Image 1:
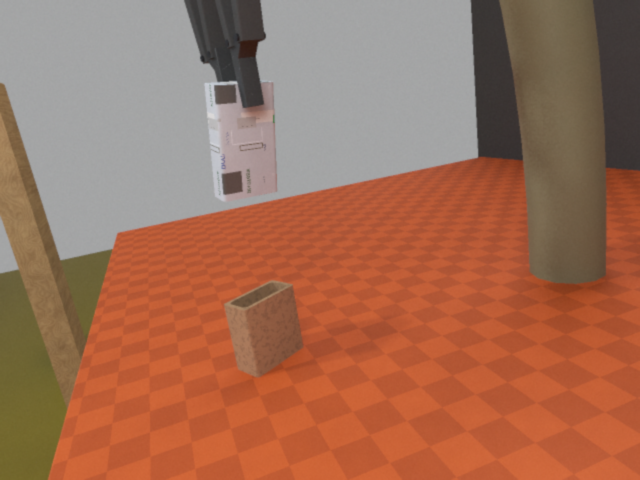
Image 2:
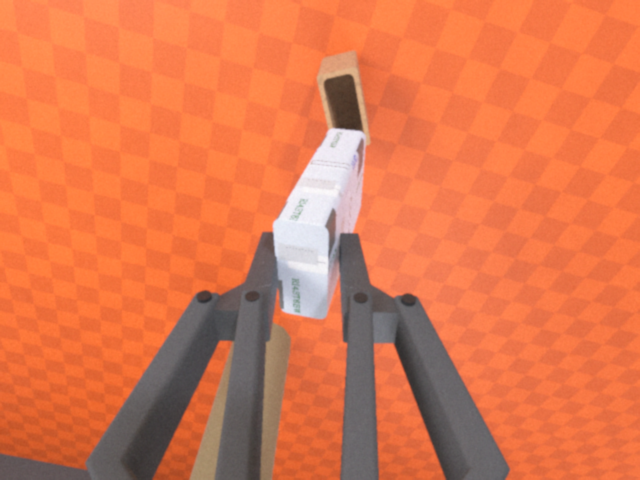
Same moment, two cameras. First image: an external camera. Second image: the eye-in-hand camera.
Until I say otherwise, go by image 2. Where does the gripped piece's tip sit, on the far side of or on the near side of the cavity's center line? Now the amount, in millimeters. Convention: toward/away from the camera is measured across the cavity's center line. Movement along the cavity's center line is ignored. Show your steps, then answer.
Image 2: tip at (344, 172), cavity at (344, 111)
Image 1: tip at (246, 193), cavity at (259, 294)
Let g be the gap along the axis, d the offset away from image 2's camera, and s the offset to the right in image 2
s ≈ 1.3 mm
In image 2 it looks 30.6 mm out along the axis: 0.29 g + 0.96 d - 0.01 s = 30.6
In image 1 it looks 79.0 mm out along the axis: 0.93 g + 0.15 d + 0.33 s = 79.0
Solving: g = 83.4 mm, d = 6.7 mm
Final answer: Far side, 6.7 mm
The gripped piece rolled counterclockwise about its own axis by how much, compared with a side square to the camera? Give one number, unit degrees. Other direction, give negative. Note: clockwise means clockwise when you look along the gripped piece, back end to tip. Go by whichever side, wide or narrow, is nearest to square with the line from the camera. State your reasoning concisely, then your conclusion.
Across its tip, its midline runs from (326, 169) to (363, 174)
Square to the camera, that would run from (327, 164) to (361, 179)
So it's rolled about 18° counterclockwise
Final answer: 18
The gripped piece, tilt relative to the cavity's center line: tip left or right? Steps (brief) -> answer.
Tip at (344, 172)
50 mm back along its center line: (322, 224)
If it were straight, that would be at (343, 222)
The difference has a component of 20.8 px left
At about 2.31 px/mm, that's 20.8 / 2.31 = 9.0 mm
Its back end leans asin(9.0 / 50) = 10° that way, so its tip points right
Final answer: Right
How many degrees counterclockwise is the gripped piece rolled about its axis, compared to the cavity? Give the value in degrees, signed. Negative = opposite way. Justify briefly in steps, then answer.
Across its tip, its midline runs from (326, 169) to (363, 174)
Matched to the cavity, that would run from (326, 174) to (362, 170)
So it's rolled about 14° clockwise
Final answer: -14
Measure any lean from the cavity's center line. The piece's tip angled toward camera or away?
toward
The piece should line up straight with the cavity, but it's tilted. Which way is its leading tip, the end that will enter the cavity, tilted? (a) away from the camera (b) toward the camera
b
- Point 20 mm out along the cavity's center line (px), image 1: (254, 271)
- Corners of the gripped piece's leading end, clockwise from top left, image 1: (213, 195), (266, 185), (279, 191), (224, 202)
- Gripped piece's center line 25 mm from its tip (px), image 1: (244, 161)
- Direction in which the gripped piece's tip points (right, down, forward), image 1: [0.00, 0.92, 0.40]
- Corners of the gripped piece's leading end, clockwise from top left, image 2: (327, 127), (366, 131), (360, 211), (325, 206)
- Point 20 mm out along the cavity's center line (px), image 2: (344, 121)
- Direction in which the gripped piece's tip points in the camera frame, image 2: [0.24, -0.58, 0.78]
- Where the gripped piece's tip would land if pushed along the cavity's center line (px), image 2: (346, 121)
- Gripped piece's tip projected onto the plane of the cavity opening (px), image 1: (265, 291)
